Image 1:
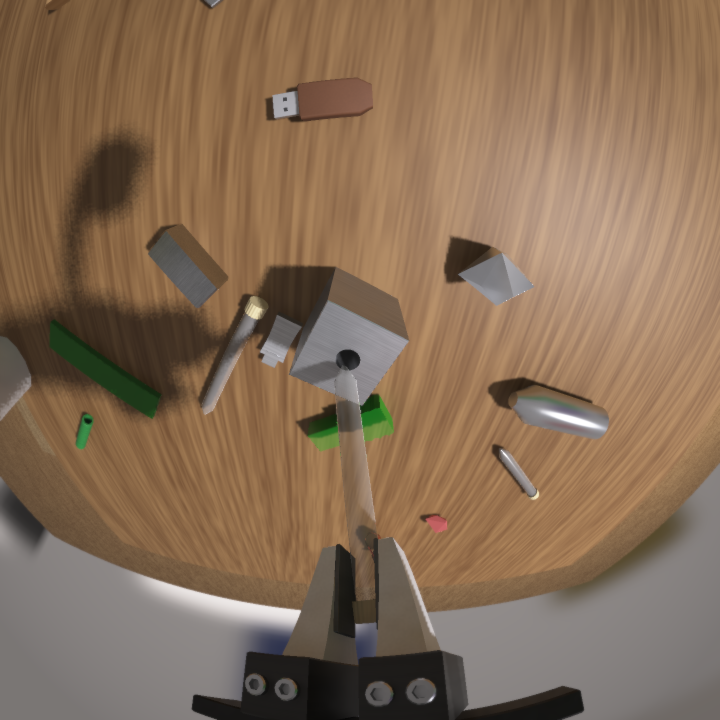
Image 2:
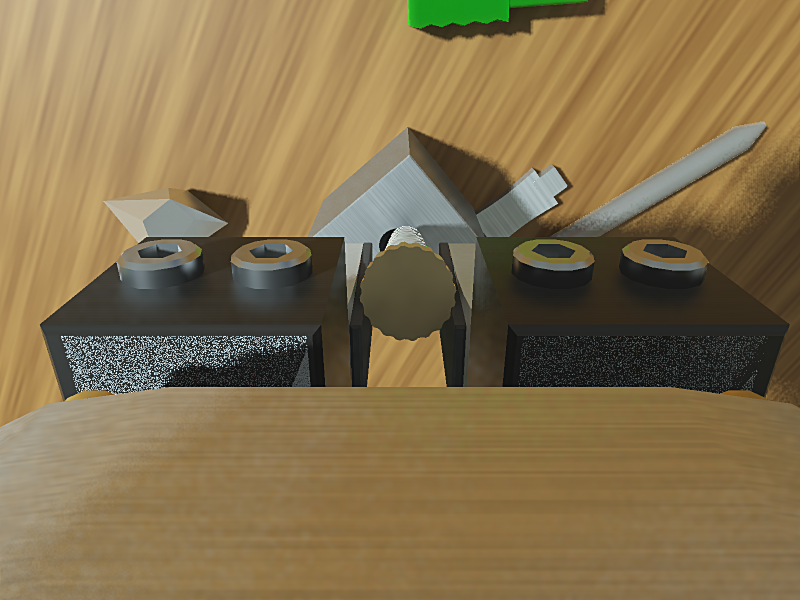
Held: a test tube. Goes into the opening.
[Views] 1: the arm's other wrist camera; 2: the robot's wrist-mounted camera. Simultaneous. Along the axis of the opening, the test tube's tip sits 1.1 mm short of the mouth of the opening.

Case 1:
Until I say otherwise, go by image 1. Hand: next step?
Tilt the test tube's tail end 7 deg left and 15 deg closer to the camera, pivoting on its leading end. Move the test tube 1 mm right and 3 mm closer to the camera. Then push it straight in.
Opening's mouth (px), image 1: (347, 360)
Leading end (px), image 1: (343, 367)
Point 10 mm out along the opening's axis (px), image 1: (346, 373)
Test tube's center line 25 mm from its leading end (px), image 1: (349, 416)
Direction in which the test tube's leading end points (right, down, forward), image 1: [-0.12, -0.75, 0.65]
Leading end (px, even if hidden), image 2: (406, 240)
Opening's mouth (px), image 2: (397, 245)
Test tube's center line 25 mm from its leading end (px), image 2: (406, 247)
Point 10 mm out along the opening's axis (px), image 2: (397, 258)
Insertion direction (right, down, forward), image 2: [0.00, -0.44, 0.90]
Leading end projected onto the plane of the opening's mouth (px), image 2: (406, 239)
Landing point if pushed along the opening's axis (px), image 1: (343, 365)
